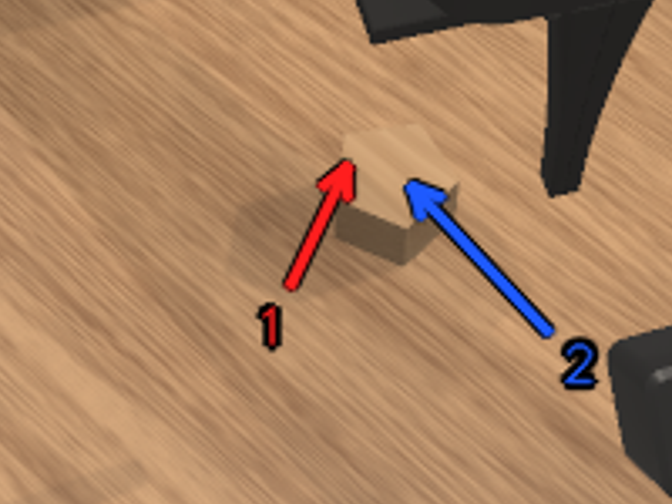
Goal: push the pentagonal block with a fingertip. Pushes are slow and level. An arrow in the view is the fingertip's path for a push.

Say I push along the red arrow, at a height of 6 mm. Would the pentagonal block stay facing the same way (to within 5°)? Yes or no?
No
